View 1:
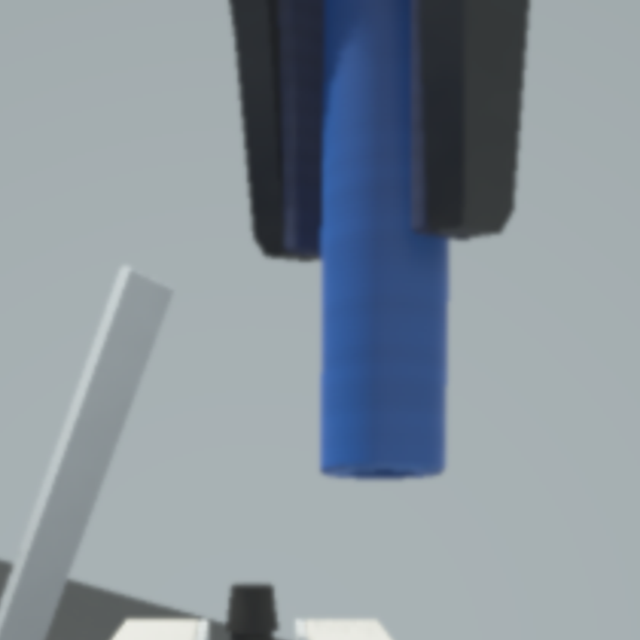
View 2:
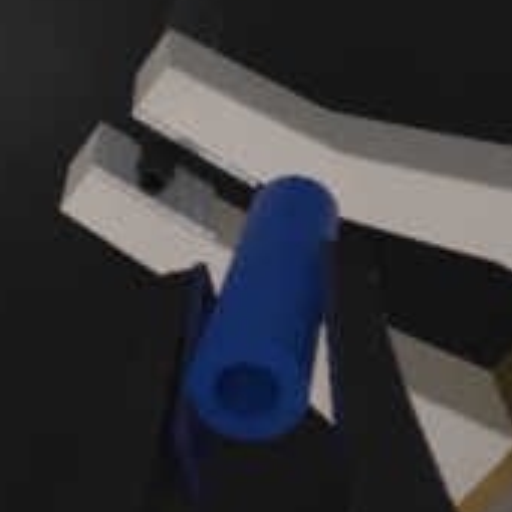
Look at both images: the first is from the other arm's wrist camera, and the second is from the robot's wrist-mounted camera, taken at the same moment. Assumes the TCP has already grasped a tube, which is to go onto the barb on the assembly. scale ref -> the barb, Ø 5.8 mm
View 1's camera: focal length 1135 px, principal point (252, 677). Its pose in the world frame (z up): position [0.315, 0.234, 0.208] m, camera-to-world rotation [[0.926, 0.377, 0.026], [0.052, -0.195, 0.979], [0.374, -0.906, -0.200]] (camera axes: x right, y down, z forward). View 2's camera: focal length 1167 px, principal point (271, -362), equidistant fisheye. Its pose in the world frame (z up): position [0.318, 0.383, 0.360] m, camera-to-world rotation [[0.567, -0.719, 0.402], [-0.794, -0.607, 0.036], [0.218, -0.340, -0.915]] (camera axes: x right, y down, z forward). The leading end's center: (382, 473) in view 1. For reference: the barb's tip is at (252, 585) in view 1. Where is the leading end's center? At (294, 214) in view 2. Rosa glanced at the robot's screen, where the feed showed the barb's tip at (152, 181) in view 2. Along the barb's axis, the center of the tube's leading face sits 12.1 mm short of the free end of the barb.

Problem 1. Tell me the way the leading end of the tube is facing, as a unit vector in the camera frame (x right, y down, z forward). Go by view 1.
[-0.01, 1.00, 0.07]
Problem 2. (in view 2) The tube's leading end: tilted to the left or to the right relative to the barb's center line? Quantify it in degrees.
6° right
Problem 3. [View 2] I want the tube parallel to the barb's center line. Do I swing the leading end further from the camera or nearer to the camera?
nearer
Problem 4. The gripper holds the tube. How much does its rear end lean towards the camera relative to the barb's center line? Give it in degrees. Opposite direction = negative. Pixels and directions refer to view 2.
4
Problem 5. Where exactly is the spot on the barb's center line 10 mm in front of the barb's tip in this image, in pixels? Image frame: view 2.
(144, 210)
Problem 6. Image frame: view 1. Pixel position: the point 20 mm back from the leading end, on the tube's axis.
(385, 250)
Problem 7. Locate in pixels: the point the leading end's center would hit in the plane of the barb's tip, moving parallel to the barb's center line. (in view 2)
(294, 177)
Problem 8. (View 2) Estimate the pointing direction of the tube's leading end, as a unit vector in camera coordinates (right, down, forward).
[0.11, 0.12, 0.99]
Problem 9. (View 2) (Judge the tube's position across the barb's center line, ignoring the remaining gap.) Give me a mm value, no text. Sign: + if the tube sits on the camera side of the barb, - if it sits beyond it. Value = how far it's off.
3.3
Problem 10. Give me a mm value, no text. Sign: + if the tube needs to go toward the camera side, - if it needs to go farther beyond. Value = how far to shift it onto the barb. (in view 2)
-3.3
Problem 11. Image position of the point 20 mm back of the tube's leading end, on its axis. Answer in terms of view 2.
(279, 274)
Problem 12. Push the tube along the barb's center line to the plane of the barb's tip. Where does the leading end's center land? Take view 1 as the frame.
(379, 604)
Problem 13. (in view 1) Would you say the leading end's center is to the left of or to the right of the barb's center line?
right
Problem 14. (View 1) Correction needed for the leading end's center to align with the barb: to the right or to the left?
left
